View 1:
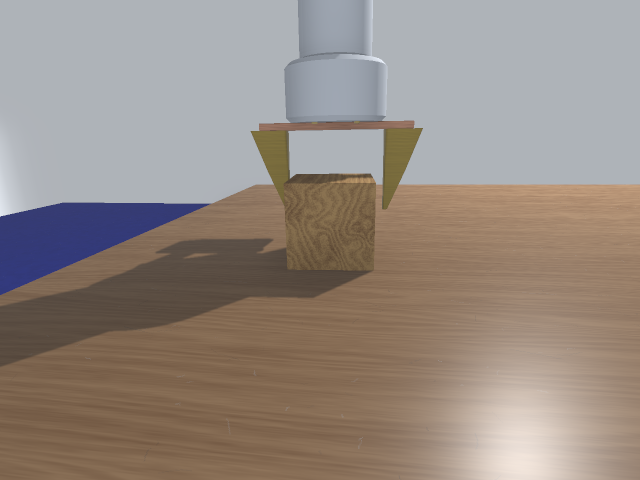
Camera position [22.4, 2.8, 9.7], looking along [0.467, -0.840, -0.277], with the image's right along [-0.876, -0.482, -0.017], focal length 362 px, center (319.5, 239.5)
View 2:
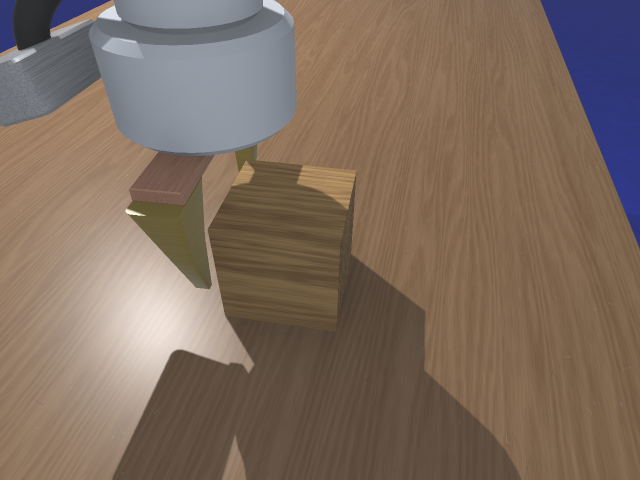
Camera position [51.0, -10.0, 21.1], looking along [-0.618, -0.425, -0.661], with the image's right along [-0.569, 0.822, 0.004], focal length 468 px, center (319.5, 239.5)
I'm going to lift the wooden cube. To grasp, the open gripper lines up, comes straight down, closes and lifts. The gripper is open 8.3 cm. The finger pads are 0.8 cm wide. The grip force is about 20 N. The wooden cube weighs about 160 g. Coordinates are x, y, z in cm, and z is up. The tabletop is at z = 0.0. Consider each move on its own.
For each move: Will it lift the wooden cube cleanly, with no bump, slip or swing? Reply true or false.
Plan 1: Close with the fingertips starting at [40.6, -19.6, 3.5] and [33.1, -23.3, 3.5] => false
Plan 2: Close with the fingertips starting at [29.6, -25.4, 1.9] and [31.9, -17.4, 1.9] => false
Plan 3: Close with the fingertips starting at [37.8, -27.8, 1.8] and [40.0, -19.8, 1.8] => false
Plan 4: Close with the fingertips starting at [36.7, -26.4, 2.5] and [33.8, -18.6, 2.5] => true
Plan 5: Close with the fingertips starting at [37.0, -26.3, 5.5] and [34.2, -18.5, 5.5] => true
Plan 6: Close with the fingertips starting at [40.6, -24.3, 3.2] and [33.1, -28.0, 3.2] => false
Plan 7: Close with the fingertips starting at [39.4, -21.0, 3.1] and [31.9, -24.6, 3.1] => true
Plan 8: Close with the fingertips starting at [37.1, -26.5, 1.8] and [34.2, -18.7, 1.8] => true
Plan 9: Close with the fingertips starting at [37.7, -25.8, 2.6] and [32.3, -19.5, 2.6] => true
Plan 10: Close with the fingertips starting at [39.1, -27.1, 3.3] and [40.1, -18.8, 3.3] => false
